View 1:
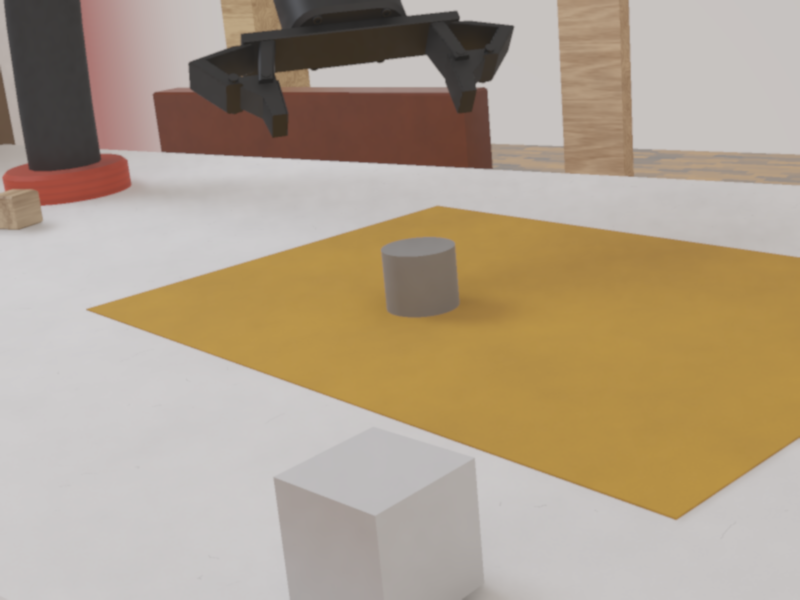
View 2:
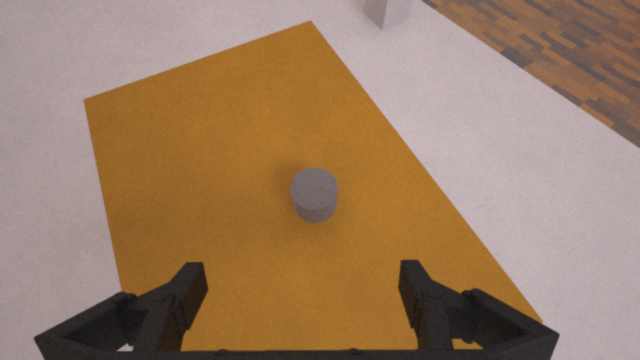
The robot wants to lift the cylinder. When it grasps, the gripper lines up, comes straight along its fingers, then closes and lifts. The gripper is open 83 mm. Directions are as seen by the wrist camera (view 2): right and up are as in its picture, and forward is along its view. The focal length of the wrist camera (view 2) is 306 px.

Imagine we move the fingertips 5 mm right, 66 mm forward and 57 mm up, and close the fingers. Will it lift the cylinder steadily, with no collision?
No.

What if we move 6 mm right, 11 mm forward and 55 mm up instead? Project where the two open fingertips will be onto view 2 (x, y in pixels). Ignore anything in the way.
(228, 150) and (406, 148)

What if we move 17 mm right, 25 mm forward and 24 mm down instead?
(257, 307) and (420, 306)
